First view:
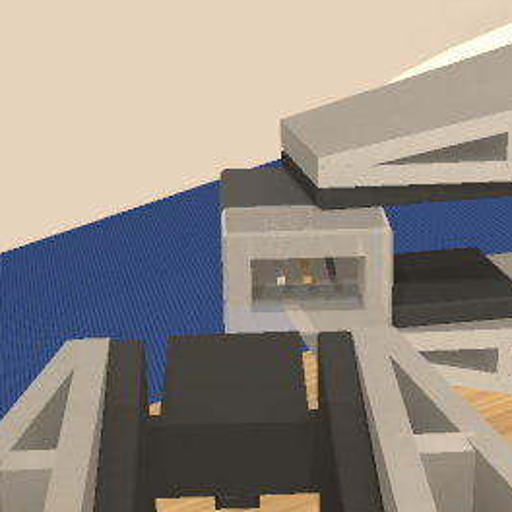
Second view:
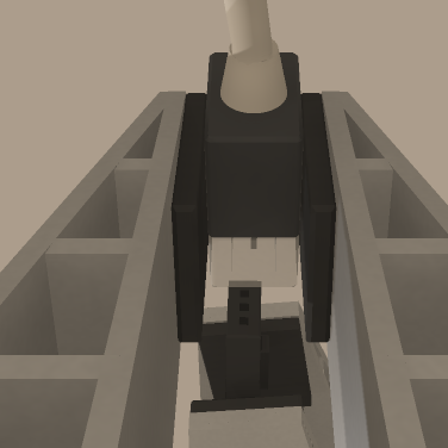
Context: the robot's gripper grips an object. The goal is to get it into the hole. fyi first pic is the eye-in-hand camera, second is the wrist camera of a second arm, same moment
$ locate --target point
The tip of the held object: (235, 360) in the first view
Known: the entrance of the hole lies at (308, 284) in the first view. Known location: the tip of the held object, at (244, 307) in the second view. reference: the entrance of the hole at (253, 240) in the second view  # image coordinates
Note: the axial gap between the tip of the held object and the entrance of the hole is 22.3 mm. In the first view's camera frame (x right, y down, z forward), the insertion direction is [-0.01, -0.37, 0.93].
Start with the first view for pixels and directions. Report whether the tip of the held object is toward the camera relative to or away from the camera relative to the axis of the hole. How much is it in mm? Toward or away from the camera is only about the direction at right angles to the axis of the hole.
toward, 2.2 mm
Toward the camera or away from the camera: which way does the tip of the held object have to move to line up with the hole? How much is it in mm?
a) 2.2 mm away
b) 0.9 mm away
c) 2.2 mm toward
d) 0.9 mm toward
a
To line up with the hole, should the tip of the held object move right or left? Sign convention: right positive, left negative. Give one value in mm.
7.2
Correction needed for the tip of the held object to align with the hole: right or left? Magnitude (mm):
right, 7.2 mm
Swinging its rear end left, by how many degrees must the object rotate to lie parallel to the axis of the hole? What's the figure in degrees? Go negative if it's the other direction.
-1.0
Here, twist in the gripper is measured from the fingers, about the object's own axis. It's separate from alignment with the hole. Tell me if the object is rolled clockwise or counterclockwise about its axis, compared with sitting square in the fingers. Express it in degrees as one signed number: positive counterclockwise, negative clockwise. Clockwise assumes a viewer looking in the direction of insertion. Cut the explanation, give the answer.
0.0
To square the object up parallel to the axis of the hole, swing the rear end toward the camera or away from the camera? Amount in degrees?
away, 0.9 deg
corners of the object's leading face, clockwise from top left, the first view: (168, 334), (299, 329), (300, 387), (172, 391)
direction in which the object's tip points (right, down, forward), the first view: [0.01, -0.36, 0.93]
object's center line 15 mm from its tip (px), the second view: (243, 366)
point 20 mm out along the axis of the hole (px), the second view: (253, 338)
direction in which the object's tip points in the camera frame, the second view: [0.01, -0.78, -0.63]
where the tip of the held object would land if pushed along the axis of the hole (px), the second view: (243, 199)
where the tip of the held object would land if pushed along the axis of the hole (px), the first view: (230, 272)
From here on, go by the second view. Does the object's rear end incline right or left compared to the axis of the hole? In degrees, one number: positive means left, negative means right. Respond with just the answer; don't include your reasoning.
0.8
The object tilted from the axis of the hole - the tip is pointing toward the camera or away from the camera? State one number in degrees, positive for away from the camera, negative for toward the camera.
-1.1
